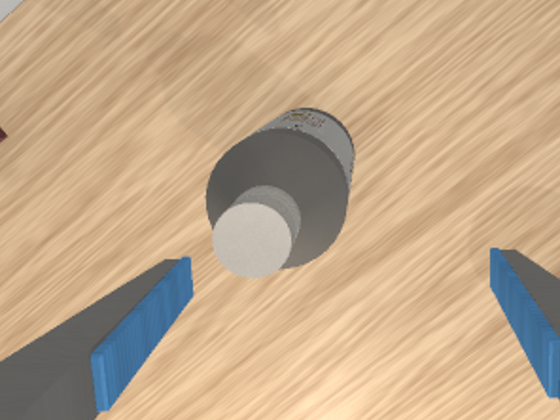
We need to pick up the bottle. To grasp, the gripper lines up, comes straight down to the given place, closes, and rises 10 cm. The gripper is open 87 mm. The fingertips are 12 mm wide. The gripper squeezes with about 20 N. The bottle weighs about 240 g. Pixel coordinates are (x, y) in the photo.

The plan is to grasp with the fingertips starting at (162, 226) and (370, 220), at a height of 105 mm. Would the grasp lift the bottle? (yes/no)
yes
